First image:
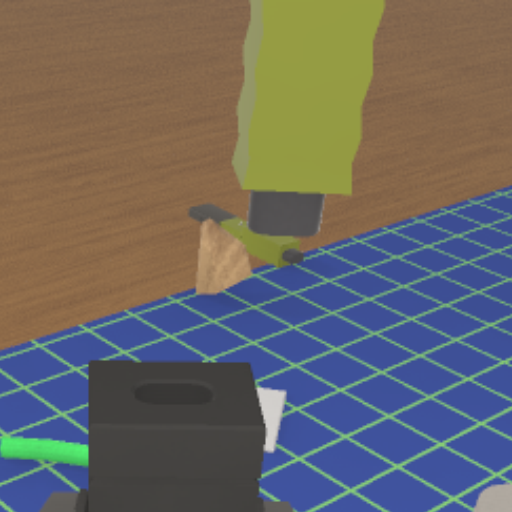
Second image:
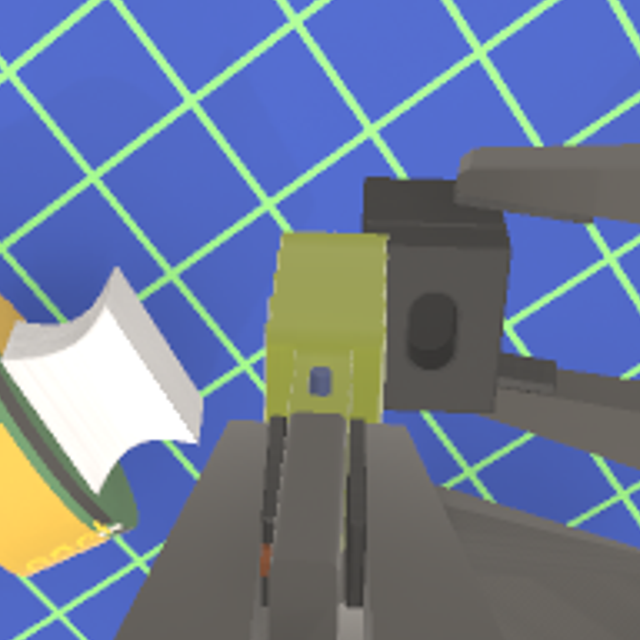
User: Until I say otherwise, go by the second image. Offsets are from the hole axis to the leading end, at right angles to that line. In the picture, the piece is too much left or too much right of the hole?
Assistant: Too much left
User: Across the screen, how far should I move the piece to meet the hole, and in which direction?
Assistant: 10.1 mm to the right
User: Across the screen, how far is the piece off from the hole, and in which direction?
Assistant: 10.1 mm to the left
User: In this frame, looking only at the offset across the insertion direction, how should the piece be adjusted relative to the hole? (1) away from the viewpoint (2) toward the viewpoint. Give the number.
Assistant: 1
